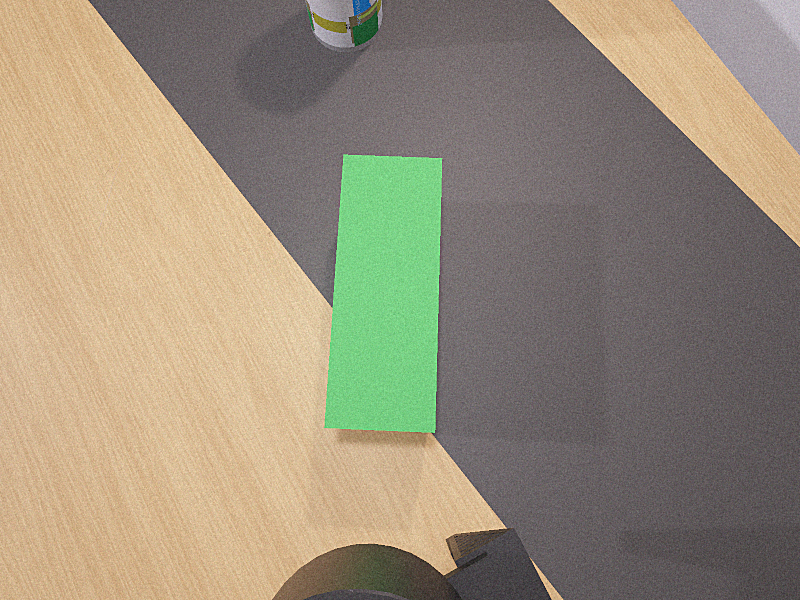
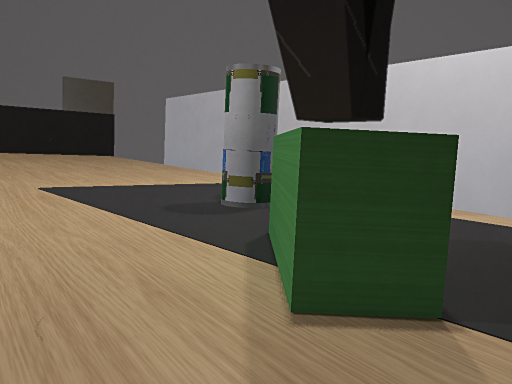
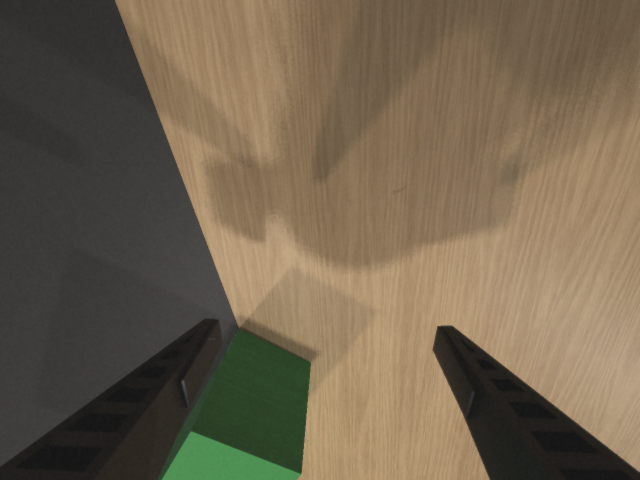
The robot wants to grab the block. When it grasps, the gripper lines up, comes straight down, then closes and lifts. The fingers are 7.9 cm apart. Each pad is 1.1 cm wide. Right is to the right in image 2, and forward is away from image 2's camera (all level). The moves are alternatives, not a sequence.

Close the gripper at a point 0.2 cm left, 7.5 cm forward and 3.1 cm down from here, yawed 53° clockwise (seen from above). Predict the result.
It slips out as the fingers close.

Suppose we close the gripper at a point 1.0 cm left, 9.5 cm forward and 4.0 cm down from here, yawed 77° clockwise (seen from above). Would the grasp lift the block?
No

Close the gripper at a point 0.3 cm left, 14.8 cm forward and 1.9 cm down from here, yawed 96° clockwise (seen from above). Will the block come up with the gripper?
No.

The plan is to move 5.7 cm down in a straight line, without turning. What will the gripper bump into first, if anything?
Nothing

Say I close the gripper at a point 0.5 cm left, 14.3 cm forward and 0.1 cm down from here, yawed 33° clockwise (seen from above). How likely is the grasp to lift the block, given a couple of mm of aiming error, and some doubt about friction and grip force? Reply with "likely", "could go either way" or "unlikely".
likely

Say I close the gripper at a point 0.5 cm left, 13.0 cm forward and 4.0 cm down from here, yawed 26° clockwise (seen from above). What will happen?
It's held firmly, and lifts cleanly.
